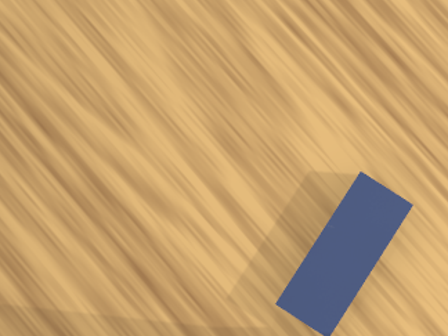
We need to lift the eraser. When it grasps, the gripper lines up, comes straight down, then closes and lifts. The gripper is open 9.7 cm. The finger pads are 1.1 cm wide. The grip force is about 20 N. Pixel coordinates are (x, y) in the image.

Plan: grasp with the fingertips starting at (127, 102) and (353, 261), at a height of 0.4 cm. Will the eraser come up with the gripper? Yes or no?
No
